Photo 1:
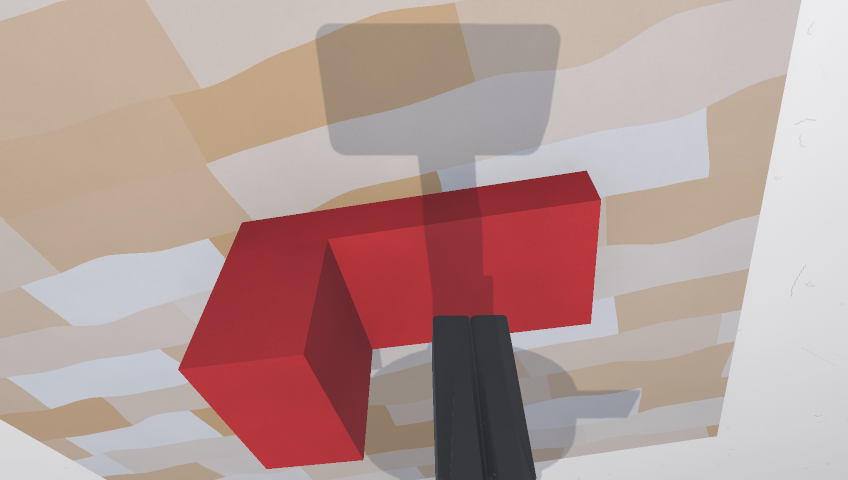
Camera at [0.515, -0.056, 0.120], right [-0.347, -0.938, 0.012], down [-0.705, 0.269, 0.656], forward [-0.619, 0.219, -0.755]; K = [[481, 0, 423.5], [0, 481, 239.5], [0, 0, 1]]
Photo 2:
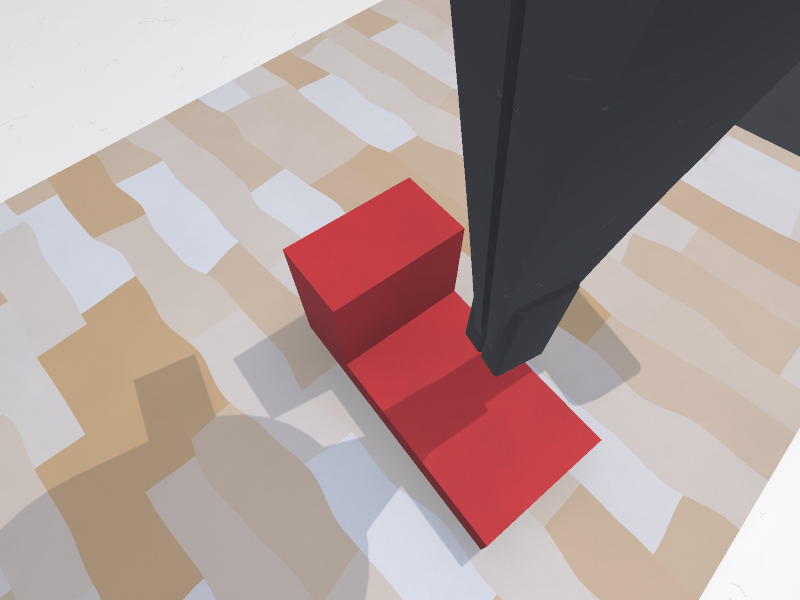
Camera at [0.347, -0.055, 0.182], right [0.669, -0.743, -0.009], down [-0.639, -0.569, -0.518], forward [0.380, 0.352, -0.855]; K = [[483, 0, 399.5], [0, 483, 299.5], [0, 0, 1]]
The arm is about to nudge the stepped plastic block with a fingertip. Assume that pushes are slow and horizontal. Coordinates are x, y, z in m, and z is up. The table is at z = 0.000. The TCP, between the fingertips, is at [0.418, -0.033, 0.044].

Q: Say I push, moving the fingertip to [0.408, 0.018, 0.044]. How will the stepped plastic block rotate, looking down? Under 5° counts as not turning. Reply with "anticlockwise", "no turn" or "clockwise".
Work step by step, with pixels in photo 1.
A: The push goes from [467, 337] to [312, 397].
In photo 1, it goes mostly left.
The center of mass is at [371, 308]. Projected to the push's height, it's at [364, 377].
The push's line passes through the center of mass.
Pushing left, through the center of mass, slides it with almost no turn.
Answer: no turn

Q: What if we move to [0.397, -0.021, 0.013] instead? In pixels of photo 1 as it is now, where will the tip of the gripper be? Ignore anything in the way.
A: [443, 308]

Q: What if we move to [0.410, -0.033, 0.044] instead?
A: [476, 355]

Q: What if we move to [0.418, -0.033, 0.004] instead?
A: [457, 235]
